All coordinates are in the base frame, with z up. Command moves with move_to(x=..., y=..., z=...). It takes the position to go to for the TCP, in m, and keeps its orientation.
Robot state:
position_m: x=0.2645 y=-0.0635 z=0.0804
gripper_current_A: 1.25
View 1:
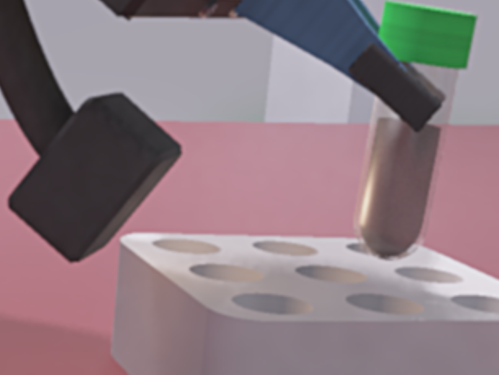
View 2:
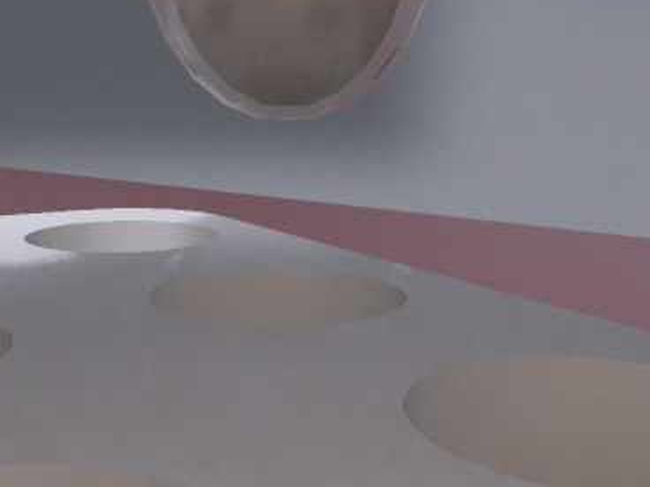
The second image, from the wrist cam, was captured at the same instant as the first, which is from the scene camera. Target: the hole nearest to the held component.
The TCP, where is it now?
x=0.2645 y=-0.0635 z=0.0804

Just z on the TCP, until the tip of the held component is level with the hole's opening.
move_to(x=0.2645, y=-0.0635, z=0.0691)
